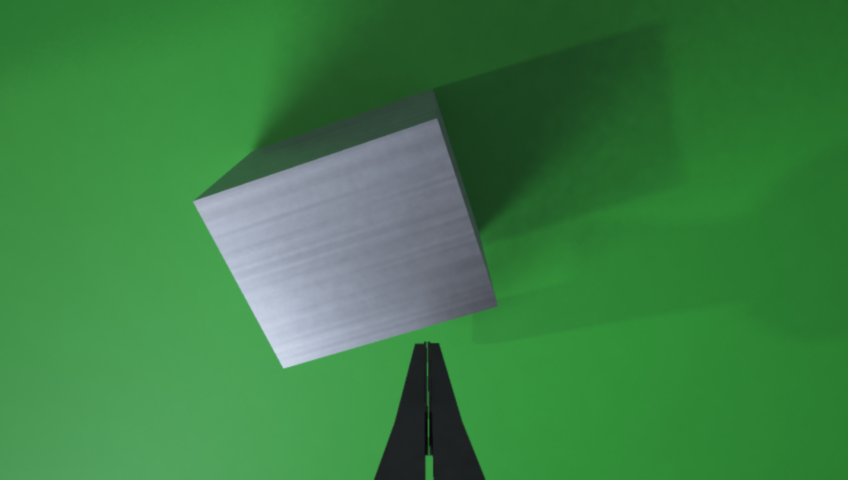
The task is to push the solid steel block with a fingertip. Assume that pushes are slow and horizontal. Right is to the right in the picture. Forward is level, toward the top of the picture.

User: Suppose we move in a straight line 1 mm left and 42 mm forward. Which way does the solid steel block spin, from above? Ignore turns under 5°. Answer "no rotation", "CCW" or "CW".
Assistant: CCW

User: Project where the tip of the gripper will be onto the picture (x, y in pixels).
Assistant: [422, 216]

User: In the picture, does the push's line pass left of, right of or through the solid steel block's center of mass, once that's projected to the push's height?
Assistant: Right of it
